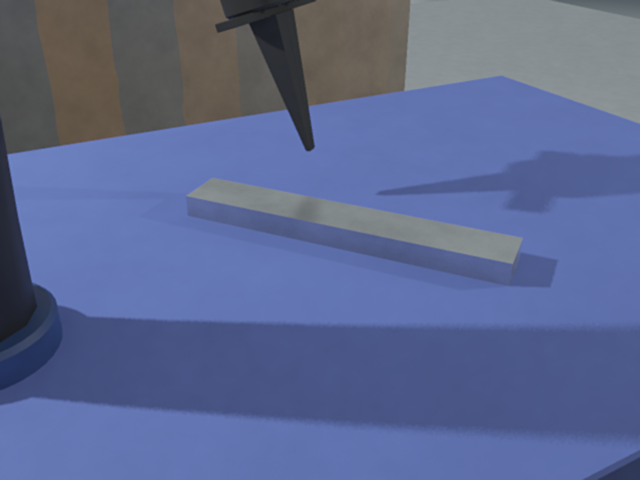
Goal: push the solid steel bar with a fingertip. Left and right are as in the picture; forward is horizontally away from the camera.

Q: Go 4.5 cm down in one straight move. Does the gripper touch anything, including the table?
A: Yes
